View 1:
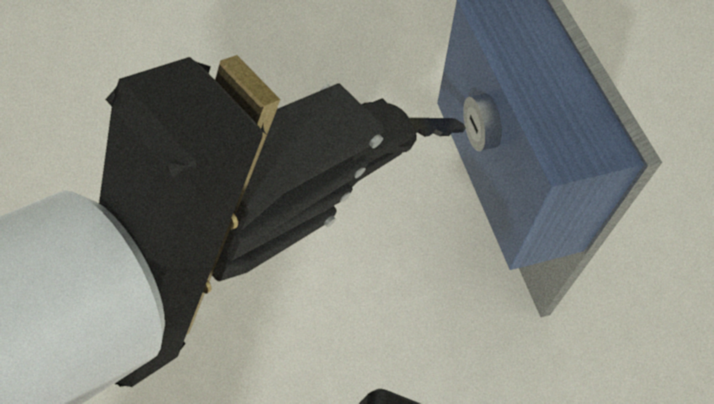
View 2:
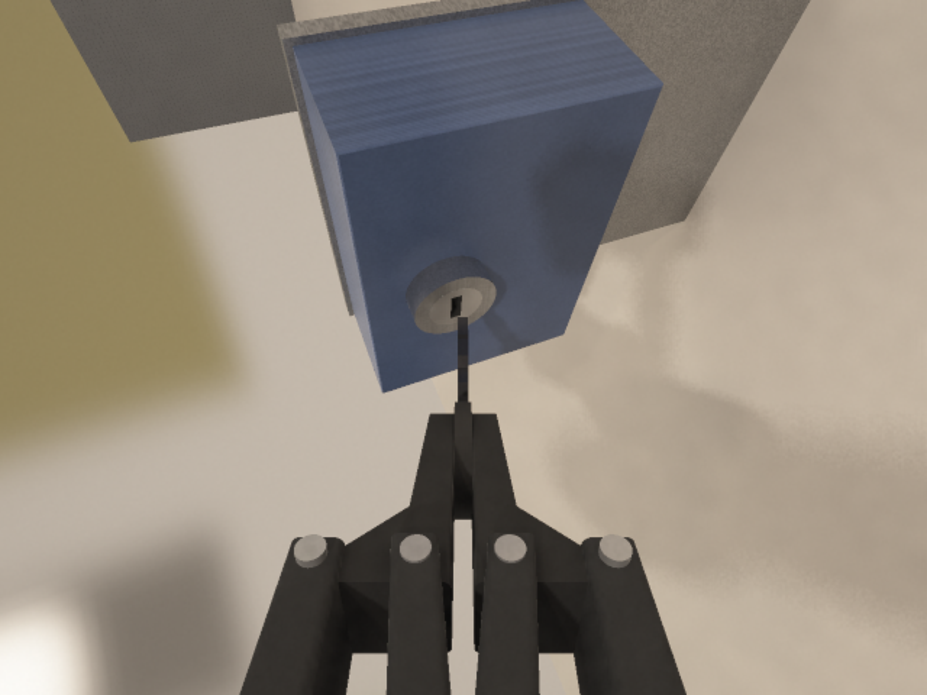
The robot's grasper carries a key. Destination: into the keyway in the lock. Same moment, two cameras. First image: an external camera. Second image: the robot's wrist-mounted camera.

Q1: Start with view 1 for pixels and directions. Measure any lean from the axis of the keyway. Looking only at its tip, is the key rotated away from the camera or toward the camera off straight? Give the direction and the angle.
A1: Away from the camera, 19°

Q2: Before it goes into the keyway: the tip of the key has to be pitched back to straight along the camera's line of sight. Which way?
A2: Toward the lens

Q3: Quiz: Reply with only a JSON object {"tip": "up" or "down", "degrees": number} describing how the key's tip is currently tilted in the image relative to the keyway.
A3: {"tip": "down", "degrees": 10}
